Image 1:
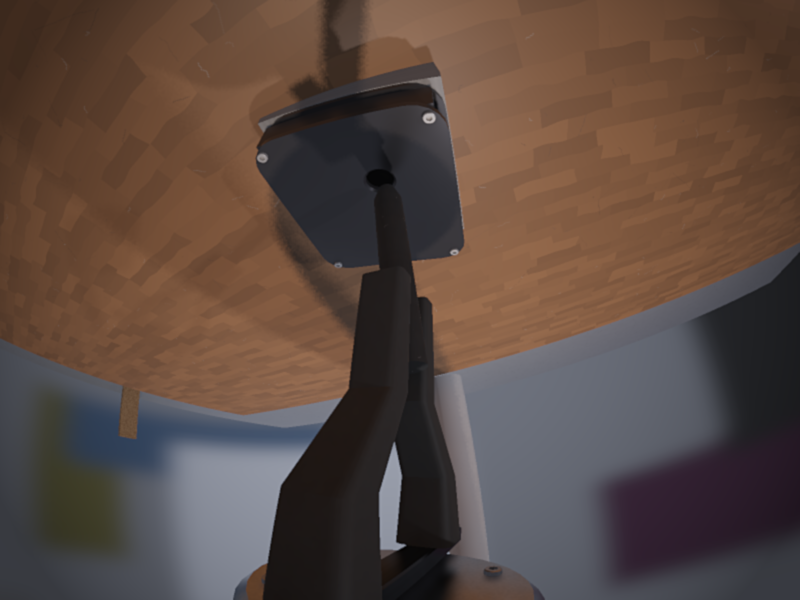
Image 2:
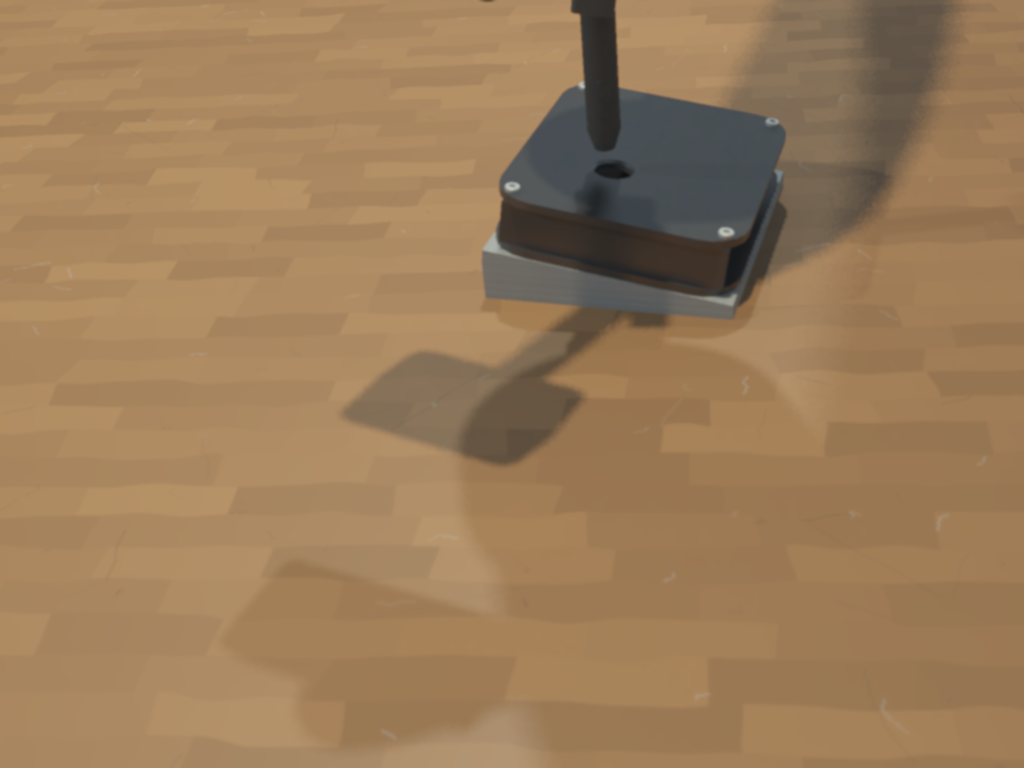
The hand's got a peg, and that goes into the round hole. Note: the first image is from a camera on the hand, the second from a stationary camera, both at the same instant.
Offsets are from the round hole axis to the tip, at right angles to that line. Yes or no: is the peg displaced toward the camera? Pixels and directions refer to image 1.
Yes
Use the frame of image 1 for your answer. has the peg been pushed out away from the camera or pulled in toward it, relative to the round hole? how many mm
pulled in toward the camera, 1.6 mm
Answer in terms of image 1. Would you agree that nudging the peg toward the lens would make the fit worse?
Yes
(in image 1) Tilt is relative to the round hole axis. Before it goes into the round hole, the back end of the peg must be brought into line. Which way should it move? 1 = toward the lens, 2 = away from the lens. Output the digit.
2
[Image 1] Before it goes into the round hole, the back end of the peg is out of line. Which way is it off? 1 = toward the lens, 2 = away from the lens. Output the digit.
1
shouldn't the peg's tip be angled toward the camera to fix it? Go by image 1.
yes
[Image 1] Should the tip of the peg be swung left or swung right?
It should be swung right.
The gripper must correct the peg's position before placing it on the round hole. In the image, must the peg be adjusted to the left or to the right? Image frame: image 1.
To the left
